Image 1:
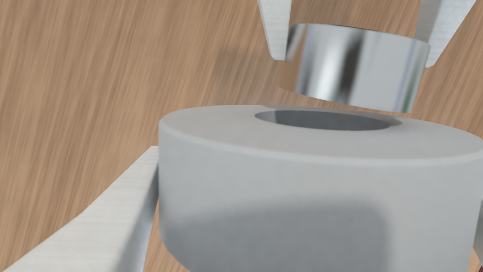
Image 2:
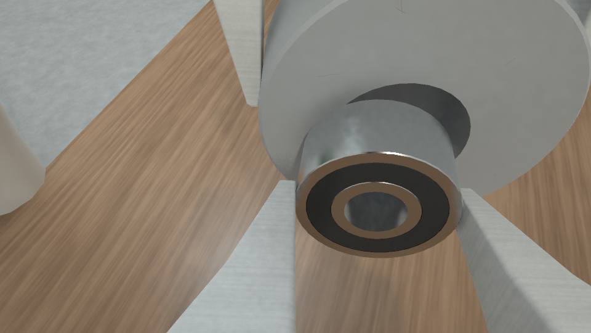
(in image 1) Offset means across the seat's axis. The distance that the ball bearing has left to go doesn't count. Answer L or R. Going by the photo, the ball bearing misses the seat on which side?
R
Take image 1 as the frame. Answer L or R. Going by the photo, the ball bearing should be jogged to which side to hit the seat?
L
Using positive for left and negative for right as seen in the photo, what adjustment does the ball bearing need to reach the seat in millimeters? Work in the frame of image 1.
+7.0 mm
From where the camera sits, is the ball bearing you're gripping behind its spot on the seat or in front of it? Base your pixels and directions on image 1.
Behind
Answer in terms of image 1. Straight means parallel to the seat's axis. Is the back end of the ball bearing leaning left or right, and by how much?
Right, 7°
